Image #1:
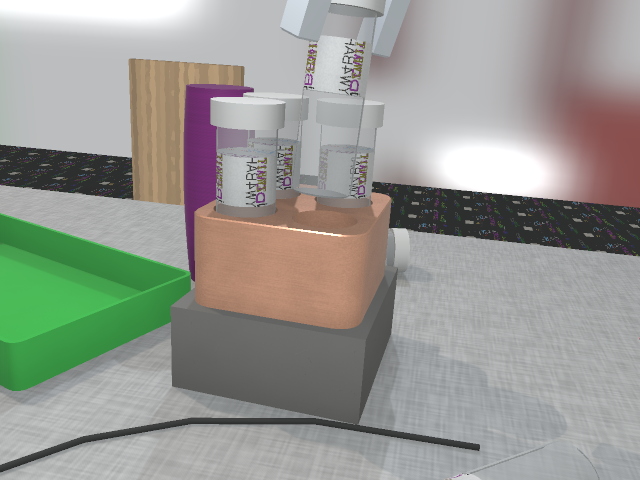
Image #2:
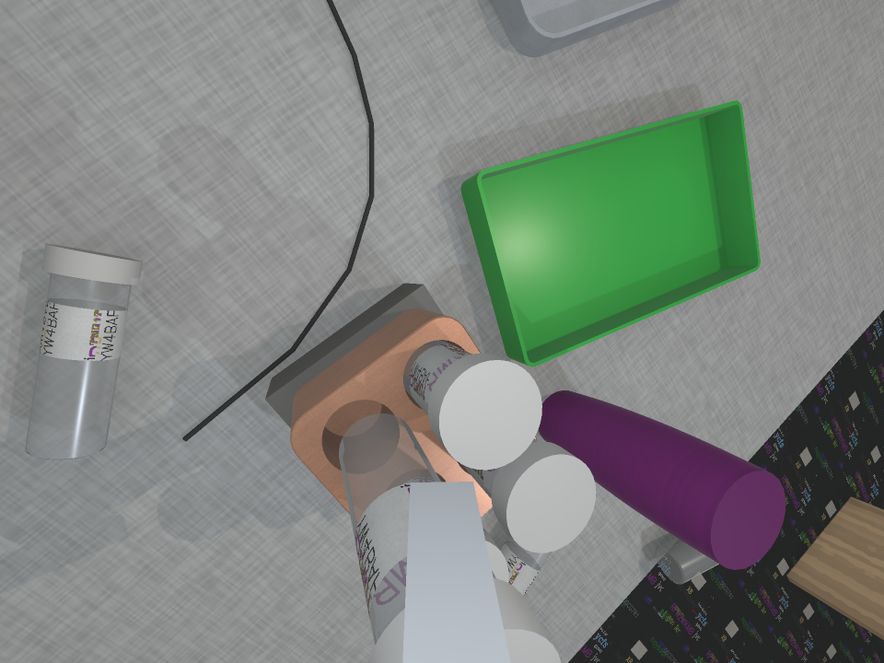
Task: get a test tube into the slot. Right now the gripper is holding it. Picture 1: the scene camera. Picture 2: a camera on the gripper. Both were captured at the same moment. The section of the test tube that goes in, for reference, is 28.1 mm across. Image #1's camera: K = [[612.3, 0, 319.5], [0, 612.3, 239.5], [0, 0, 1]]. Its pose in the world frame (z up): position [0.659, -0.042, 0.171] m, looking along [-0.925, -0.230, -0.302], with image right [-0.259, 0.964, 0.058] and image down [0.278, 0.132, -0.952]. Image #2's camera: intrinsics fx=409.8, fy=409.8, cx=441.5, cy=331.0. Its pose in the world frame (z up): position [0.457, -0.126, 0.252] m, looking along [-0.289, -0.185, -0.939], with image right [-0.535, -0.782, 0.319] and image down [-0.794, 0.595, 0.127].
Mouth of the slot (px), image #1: (324, 219)
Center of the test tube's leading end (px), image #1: (320, 192)
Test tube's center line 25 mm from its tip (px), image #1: (327, 138)
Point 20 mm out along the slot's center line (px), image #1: (327, 176)
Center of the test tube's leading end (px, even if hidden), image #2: (377, 447)
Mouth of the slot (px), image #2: (362, 437)
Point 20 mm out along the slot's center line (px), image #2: (369, 458)
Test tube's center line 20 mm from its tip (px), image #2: (388, 477)
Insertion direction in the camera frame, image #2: [-0.32, -0.13, 0.94]
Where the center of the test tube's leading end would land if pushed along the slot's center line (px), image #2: (372, 436)
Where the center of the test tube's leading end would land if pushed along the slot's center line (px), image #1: (319, 216)

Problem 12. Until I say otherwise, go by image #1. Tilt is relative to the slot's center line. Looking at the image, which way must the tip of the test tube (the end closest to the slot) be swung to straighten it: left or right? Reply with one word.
right

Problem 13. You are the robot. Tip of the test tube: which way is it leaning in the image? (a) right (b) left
b

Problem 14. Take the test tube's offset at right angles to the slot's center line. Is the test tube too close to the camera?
No.

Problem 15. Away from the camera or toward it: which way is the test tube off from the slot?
away

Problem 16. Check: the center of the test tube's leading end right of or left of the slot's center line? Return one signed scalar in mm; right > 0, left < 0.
-2.7

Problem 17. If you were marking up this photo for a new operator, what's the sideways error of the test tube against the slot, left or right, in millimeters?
Left, 2.7 mm

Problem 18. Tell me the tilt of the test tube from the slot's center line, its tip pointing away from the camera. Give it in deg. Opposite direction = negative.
-4.6

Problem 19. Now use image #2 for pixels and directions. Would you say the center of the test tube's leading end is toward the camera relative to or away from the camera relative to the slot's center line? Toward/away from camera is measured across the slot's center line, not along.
Away
